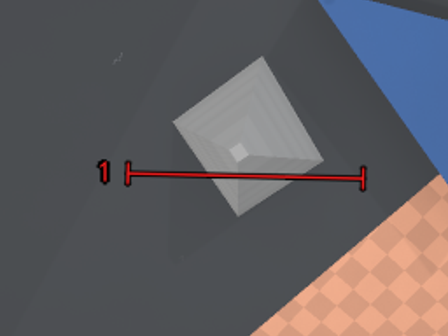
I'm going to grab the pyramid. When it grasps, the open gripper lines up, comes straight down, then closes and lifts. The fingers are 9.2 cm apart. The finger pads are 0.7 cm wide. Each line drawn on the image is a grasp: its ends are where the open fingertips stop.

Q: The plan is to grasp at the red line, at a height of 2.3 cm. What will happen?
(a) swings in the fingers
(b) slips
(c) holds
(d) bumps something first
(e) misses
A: b
